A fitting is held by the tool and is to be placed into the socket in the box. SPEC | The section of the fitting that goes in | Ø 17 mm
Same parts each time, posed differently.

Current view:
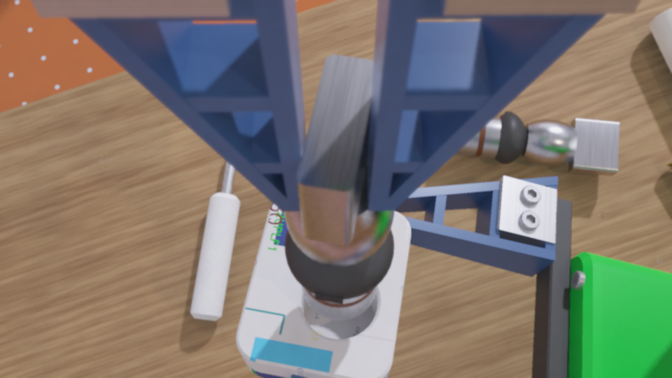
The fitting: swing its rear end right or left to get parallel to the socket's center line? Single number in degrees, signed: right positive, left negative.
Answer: 0.0
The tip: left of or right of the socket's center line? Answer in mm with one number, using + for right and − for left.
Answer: 0
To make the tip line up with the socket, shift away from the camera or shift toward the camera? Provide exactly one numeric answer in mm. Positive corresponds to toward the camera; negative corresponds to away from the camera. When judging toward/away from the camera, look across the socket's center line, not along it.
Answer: 0
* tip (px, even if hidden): (339, 284)
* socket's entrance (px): (339, 300)
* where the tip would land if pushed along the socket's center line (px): (339, 300)

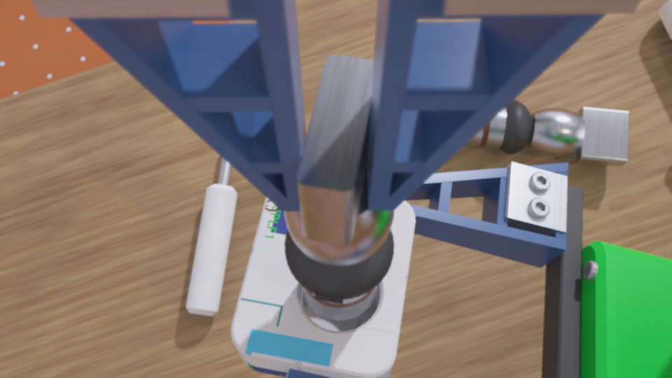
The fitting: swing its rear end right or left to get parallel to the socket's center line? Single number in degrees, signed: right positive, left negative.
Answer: 0.0
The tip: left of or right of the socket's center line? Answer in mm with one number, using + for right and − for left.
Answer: 0
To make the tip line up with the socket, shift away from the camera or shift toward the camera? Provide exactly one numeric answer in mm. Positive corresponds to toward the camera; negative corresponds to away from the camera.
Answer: 1
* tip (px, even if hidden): (339, 285)
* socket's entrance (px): (340, 290)
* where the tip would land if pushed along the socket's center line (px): (339, 288)

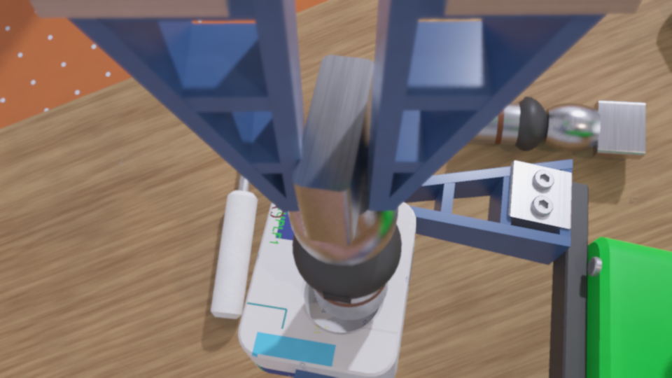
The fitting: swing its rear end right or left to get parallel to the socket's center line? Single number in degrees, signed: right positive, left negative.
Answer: -1.4
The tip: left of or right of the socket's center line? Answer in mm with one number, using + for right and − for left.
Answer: 2
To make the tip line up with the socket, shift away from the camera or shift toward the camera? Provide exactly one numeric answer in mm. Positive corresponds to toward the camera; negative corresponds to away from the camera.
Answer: -1
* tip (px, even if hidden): (350, 284)
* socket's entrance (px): (342, 292)
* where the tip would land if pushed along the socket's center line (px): (352, 294)

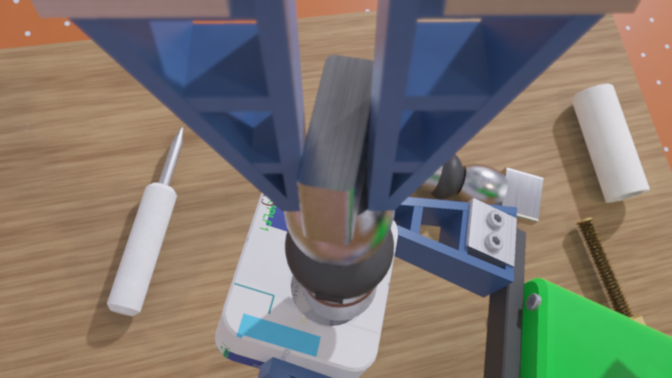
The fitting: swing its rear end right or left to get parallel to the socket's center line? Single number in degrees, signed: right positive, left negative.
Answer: 15.2
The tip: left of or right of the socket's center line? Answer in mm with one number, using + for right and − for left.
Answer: 0
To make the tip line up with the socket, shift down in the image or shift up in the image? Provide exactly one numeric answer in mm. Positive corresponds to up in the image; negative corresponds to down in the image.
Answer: 3
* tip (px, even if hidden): (339, 284)
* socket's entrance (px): (328, 288)
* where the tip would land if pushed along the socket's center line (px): (329, 300)

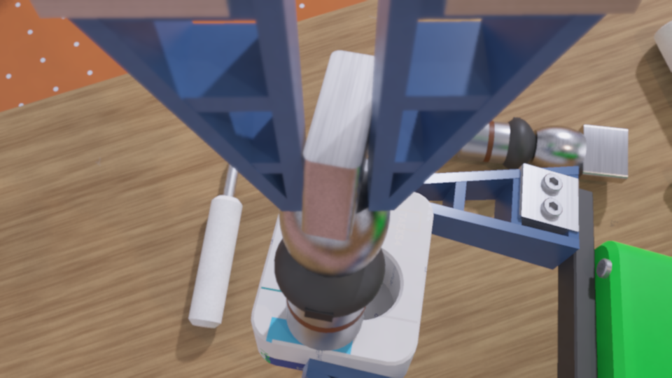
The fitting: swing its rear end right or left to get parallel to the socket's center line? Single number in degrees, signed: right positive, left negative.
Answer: -1.6
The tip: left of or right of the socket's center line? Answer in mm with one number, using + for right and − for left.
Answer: -7
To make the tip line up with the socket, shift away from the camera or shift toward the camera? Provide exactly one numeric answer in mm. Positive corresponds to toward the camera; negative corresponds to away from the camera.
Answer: -9
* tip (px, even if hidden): (324, 315)
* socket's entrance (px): (360, 280)
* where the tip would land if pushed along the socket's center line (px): (324, 317)

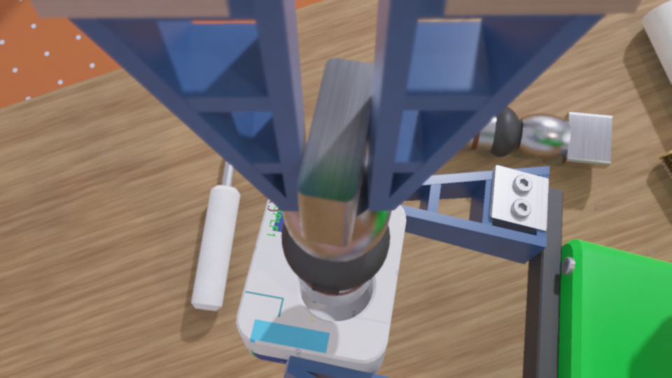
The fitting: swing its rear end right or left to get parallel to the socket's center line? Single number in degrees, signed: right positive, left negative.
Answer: -1.0
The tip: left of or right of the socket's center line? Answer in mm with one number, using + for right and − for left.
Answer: 0
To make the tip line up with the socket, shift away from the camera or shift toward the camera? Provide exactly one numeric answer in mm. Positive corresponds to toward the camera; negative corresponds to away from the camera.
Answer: -2
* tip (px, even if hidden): (334, 270)
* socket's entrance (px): (336, 284)
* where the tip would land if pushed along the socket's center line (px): (335, 291)

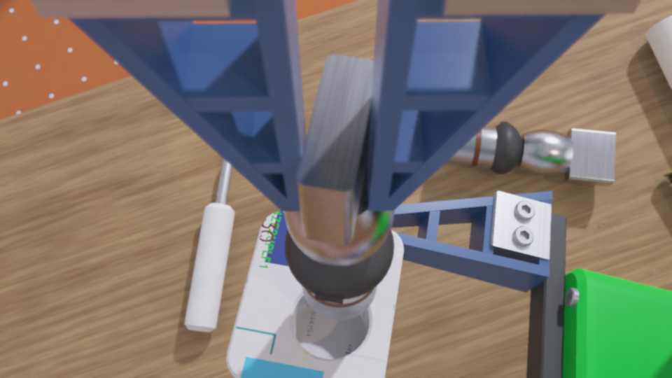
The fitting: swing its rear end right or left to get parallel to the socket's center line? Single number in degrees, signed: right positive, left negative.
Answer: 0.0
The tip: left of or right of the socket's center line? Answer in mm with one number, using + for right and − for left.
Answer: 2
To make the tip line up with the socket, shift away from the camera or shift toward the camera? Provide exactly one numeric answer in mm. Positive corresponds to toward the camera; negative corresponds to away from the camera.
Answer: 4
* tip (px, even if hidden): (339, 284)
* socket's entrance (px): (331, 319)
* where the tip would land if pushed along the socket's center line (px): (339, 301)

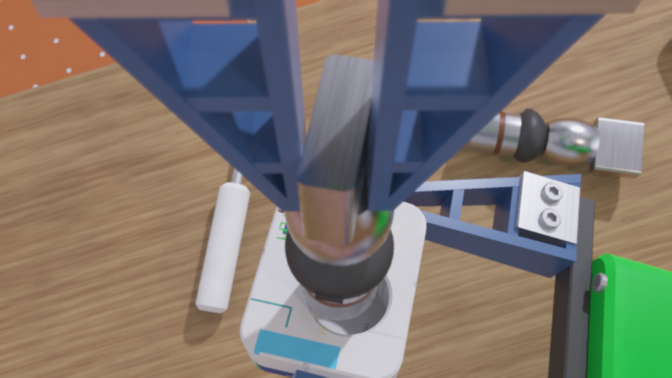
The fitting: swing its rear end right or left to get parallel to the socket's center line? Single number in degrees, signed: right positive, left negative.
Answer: 0.0
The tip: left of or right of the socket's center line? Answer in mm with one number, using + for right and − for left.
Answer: -2
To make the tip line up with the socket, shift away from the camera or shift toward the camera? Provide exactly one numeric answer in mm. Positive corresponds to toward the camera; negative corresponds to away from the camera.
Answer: 1
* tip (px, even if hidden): (339, 284)
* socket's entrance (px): (349, 294)
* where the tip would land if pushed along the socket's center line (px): (339, 290)
